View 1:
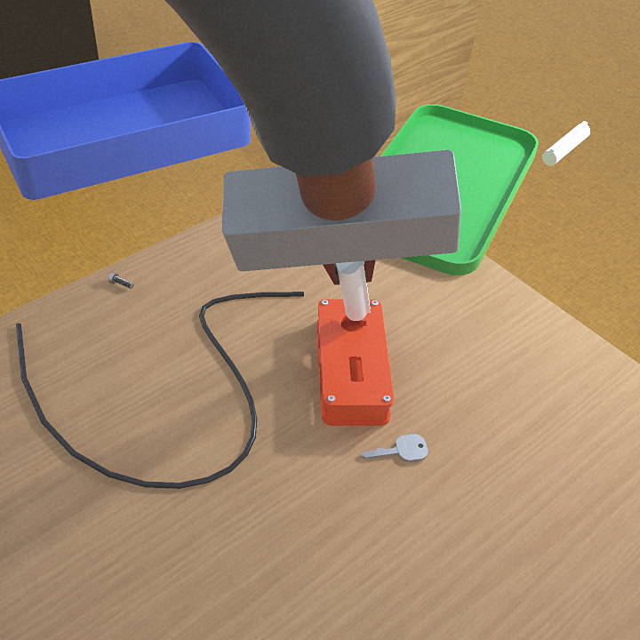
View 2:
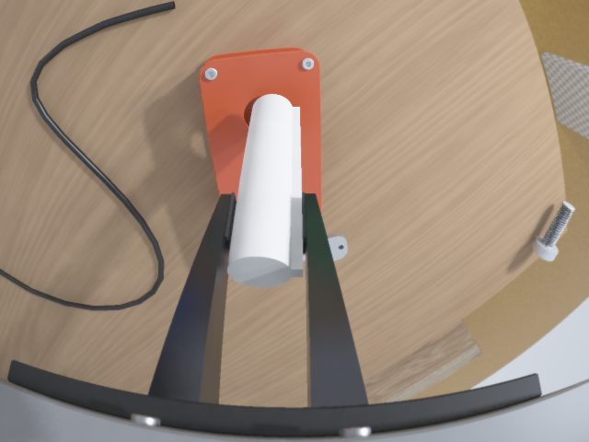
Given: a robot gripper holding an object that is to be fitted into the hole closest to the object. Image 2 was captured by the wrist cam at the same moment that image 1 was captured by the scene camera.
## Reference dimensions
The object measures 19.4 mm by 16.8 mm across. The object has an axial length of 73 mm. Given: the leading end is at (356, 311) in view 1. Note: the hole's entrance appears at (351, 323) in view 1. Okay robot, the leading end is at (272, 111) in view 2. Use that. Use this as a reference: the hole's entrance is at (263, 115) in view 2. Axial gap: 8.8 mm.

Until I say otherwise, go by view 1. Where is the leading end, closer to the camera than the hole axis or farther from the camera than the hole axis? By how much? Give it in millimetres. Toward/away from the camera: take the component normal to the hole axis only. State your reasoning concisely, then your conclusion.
View 1: leading end at (356, 311), hole at (351, 323)
View 2: leading end at (272, 111), hole at (263, 115)
Let g be the gap along the axis, d the offset away from view 1's camera, and s the offset to the right in view 1
s ≈ 2.5 mm
In view 1 it looks 9.4 mm out along the axis: 0.69 g + 0.72 d = 9.4
In view 2 it looks -0.6 mm out along the axis: 0.3 g - 0.89 d + 0.34 s = -0.6
Solving: g = 8.8 mm, d = 4.6 mm
=> 4.6 mm farther

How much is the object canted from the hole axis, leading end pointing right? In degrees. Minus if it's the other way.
+8

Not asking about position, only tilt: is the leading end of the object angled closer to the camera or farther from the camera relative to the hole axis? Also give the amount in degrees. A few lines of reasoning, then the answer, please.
If it were straight, the object would be seen about 45° from end-on
It's seen about 28° from end-on
Its back end leans 45 - 28 = 17° closer to the camera, so its leading end points farther from the camera
=> 17° farther
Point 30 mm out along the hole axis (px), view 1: (355, 296)
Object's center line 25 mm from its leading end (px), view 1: (353, 296)
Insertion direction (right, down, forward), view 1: [-0.05, 0.69, 0.72]
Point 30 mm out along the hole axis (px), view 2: (271, 139)
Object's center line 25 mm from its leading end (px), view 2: (269, 149)
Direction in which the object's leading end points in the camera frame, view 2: [0.00, -0.79, 0.61]
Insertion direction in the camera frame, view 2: [-0.18, -0.57, 0.80]
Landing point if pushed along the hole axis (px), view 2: (270, 106)
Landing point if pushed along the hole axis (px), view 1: (355, 319)

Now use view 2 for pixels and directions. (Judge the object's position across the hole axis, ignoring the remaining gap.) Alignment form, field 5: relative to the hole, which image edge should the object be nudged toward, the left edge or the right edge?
Left edge
